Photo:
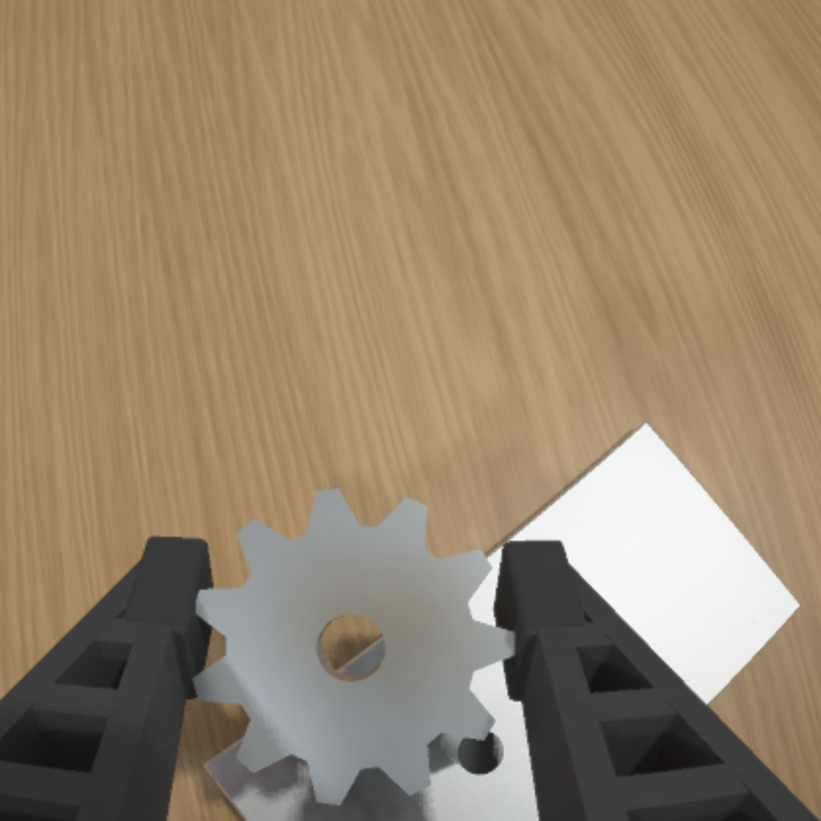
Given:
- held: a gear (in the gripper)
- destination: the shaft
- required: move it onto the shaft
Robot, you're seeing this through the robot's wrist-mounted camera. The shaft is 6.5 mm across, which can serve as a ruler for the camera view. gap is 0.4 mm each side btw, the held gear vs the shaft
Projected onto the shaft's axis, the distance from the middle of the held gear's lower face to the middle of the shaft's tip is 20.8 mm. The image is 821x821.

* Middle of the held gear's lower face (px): (353, 644)
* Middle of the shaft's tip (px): (480, 752)
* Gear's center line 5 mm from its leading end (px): (351, 646)
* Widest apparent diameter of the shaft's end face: 47 px
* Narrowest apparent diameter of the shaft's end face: 44 px
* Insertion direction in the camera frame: [-0.01, 0.40, 0.92]
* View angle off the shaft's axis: 10°
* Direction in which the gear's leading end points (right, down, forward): [0.02, 0.31, 0.95]
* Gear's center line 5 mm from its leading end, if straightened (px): (353, 642)
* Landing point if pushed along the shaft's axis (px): (353, 652)

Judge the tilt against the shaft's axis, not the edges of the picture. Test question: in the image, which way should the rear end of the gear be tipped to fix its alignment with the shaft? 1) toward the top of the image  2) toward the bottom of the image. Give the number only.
1

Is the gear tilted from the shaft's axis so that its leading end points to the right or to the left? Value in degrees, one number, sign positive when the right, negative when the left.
1

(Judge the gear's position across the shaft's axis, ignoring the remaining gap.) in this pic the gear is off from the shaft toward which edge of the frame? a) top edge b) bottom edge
a
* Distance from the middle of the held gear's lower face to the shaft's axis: 23.0 mm
